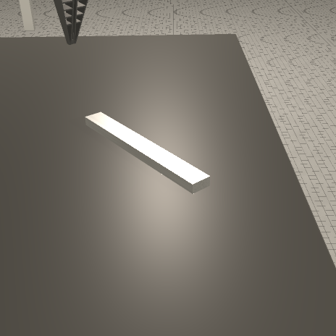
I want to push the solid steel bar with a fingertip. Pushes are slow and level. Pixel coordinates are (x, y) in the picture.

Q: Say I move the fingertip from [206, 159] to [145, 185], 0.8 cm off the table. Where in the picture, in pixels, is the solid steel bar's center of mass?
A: [140, 147]

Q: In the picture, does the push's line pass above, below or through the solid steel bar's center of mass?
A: Below it

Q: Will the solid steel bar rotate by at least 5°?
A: Yes.
